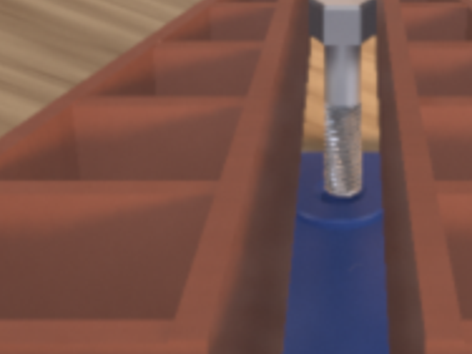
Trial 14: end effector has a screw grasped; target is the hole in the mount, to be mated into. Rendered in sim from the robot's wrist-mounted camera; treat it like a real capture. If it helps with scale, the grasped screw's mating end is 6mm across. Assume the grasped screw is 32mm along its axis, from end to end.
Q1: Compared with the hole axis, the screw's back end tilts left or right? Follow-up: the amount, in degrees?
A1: 0°
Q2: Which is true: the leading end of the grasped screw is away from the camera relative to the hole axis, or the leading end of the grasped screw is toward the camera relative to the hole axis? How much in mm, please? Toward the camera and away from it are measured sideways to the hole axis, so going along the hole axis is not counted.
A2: Toward, 3.5 mm
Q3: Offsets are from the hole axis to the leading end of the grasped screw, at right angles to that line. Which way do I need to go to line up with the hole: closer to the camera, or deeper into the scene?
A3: Deeper into the scene.
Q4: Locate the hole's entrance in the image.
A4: (339, 190)
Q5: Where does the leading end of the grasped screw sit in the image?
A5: (343, 187)
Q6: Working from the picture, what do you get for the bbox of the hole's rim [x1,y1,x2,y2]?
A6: [320, 180, 358, 200]
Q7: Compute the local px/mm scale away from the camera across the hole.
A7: 3.3
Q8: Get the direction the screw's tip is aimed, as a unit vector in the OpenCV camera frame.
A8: [0.00, 0.95, 0.32]
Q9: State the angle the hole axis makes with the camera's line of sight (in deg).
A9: 57°
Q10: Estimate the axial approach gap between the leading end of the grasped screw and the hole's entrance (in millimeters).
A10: 2.7 mm
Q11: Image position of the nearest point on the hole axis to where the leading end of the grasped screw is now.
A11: (339, 176)
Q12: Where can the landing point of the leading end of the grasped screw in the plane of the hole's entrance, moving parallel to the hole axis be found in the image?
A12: (343, 202)
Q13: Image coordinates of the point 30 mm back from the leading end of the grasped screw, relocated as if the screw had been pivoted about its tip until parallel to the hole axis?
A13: (342, 14)
